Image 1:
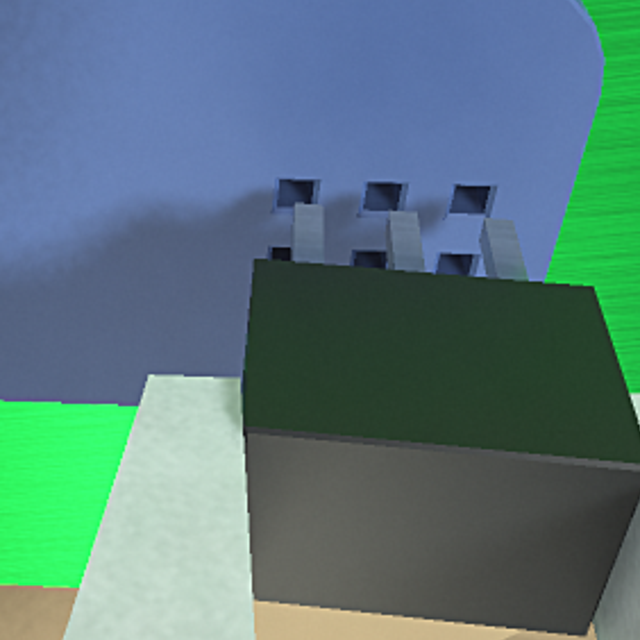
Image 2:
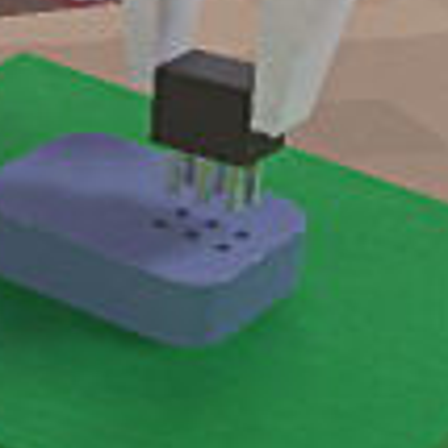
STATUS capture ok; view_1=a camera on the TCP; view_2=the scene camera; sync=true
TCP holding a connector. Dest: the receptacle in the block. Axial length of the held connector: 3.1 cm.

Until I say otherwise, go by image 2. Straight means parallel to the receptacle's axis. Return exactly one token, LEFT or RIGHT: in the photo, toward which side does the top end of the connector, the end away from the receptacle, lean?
LEFT
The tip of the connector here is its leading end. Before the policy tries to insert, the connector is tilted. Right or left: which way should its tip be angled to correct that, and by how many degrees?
Left, 2.5 degrees
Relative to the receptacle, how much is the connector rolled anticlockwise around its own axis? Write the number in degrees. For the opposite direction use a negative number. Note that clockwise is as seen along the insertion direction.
0.0
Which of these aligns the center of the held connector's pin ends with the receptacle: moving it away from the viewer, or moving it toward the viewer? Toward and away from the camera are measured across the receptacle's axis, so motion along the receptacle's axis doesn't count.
toward
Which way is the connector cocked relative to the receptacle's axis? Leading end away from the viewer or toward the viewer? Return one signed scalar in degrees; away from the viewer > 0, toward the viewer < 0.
-4.6
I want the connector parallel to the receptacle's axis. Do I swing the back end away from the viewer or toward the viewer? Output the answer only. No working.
toward
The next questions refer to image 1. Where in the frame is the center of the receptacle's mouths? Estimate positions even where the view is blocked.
[376, 234]
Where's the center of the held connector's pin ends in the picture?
[394, 260]
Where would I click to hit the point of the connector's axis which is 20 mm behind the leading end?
[411, 420]
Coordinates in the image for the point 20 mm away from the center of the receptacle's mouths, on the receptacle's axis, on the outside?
[407, 387]
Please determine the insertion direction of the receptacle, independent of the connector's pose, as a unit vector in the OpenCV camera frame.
[0.05, -0.62, 0.79]
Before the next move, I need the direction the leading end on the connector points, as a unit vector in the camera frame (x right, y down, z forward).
[0.12, -0.57, 0.81]
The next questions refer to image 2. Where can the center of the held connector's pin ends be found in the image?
[212, 198]
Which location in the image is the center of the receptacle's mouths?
[201, 228]
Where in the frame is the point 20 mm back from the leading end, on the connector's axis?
[218, 116]
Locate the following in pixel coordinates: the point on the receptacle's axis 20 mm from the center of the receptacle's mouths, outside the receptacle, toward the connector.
[211, 150]
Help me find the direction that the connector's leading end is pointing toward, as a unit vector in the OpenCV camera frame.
[-0.04, 0.91, 0.42]
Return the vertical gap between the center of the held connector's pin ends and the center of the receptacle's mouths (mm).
7
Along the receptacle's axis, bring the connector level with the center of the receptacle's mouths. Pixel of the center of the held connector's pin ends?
[208, 225]
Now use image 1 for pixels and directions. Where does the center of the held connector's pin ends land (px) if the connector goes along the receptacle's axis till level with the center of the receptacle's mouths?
[384, 212]
